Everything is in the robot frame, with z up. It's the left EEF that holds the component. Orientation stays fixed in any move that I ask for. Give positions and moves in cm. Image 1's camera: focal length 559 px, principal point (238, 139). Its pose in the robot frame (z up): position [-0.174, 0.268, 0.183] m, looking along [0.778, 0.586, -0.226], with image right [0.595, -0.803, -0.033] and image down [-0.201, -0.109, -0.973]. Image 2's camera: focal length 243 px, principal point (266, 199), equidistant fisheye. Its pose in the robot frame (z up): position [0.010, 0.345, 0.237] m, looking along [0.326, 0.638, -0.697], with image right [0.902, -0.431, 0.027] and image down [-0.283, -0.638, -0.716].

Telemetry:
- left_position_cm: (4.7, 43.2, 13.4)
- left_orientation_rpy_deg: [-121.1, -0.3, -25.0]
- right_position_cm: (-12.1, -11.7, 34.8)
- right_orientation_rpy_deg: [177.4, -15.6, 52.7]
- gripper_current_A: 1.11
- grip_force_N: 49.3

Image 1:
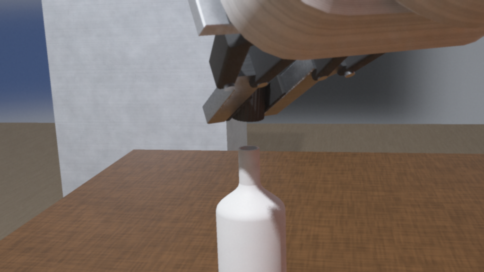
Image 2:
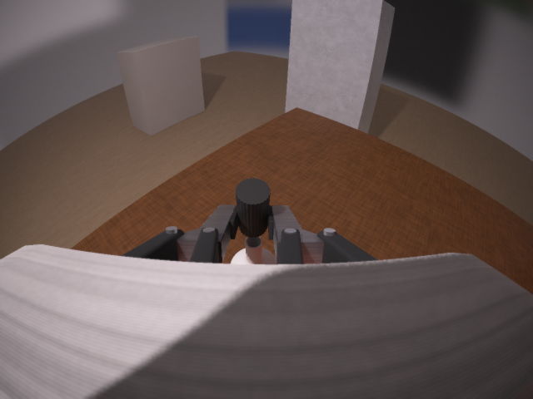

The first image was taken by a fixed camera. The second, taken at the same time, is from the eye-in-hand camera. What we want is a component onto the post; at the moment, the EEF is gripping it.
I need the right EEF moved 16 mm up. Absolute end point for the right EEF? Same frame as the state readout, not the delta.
(-12.1, -11.7, 36.4)
